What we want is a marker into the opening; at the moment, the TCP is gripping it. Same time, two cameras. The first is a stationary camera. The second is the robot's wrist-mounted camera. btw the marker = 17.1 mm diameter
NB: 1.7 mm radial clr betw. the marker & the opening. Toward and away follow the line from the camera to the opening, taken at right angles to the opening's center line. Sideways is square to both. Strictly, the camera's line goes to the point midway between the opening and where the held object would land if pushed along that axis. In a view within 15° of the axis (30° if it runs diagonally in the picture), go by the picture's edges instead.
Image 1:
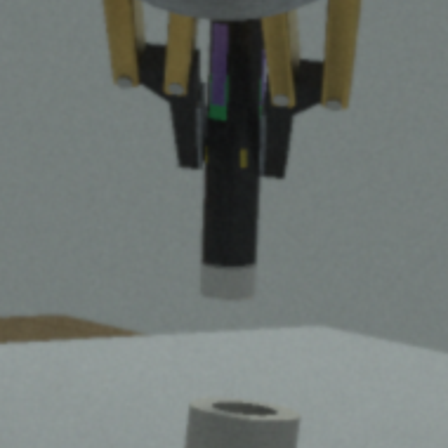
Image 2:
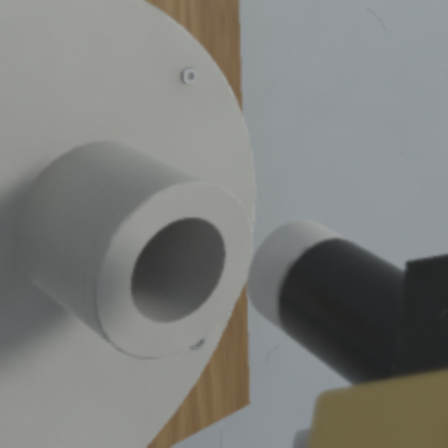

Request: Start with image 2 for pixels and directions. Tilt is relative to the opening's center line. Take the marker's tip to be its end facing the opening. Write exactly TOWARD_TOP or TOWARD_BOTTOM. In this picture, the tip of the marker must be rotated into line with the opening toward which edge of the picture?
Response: TOWARD_BOTTOM
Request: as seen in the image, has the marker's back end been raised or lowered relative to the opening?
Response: it's been lowered.
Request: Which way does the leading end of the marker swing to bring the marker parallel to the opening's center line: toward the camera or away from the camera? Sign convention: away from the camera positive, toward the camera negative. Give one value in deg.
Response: -6
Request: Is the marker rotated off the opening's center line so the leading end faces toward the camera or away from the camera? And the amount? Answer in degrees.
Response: away, 6°
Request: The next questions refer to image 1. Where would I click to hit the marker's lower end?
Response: (227, 296)
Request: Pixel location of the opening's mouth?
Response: (244, 408)
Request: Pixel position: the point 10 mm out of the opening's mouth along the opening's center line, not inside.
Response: (248, 376)
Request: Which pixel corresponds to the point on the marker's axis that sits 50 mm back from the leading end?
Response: (234, 134)
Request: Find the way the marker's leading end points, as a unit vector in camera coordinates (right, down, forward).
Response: [-0.03, 0.96, 0.27]
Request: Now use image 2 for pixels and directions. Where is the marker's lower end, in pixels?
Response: (290, 267)
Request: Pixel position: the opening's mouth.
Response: (180, 269)
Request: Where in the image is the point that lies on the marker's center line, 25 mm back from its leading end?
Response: (375, 323)
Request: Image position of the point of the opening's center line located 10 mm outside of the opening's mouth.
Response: (208, 286)
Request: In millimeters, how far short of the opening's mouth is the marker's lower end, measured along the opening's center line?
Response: 33.3 mm
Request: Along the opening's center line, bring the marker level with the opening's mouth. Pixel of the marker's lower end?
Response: (186, 214)
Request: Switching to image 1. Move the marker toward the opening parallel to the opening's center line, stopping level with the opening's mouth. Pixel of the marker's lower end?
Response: (215, 401)
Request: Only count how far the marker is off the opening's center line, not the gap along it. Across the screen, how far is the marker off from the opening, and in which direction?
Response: 9.2 mm to the left
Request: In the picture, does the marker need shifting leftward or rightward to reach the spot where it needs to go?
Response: It needs shifting rightward.
